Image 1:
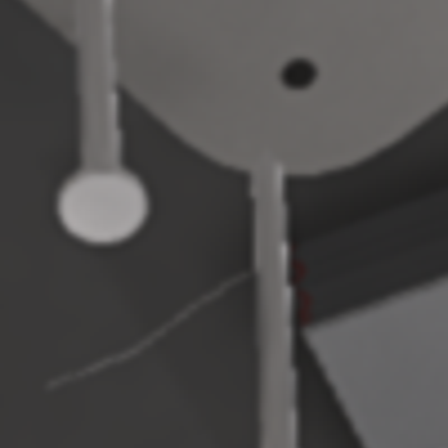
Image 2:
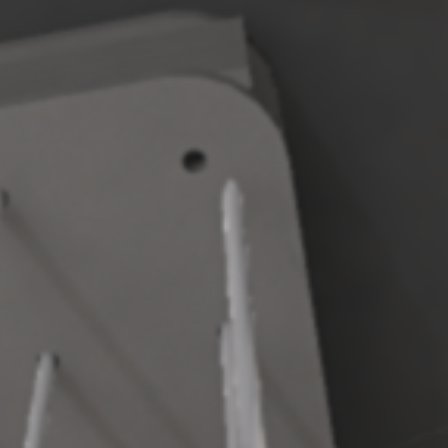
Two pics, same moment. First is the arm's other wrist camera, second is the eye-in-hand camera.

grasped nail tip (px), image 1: (266, 149)
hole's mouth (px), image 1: (299, 74)
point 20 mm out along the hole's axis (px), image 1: (323, 198)
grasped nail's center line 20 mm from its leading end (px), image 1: (271, 264)
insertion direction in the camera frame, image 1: [-0.08, -0.72, 0.69]
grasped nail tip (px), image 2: (230, 179)
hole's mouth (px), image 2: (194, 161)
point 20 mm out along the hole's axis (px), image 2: (195, 224)
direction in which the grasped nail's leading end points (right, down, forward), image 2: [-0.03, -0.68, 0.73]
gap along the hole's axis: 8 mm
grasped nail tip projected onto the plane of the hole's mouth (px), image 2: (228, 156)
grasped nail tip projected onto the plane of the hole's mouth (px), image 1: (259, 103)

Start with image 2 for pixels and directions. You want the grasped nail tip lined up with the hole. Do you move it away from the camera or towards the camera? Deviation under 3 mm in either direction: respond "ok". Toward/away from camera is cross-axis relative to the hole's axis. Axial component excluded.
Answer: ok

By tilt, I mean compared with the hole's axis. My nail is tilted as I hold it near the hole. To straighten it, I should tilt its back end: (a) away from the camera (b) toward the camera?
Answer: b

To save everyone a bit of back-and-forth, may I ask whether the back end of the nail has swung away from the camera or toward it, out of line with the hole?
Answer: Away

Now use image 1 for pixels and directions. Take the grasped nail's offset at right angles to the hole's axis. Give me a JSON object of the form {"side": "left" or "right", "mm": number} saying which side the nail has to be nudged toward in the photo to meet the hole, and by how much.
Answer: {"side": "right", "mm": 4}
